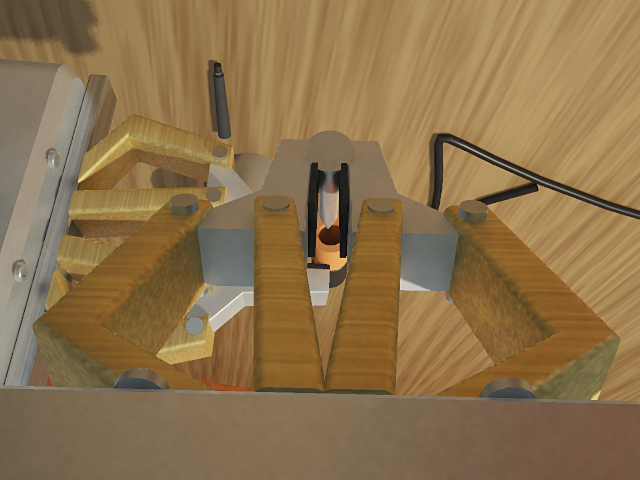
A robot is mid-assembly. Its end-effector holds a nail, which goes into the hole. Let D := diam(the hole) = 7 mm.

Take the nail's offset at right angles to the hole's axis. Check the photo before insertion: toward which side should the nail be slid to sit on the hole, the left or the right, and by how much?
The right, 0.8 mm

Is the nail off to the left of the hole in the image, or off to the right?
It's off to the left.

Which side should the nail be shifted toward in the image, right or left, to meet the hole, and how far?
Right, 0.8 mm

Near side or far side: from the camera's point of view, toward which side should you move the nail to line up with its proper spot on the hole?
Far side
